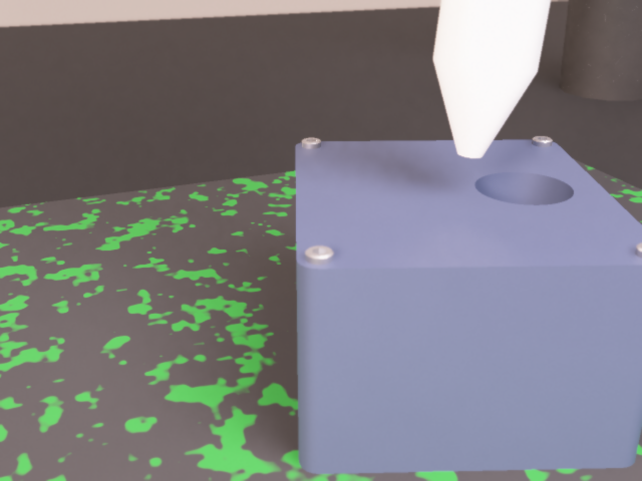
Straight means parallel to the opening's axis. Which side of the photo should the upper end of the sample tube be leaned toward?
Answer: The left.
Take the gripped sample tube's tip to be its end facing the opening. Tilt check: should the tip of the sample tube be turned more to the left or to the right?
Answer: right
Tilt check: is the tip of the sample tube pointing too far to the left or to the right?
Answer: left
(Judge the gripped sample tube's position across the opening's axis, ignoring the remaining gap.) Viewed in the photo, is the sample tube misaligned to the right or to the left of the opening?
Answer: Left
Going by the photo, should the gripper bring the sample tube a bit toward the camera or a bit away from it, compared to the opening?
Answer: A bit away from the camera, 12.0 mm.
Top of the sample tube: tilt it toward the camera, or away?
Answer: Toward
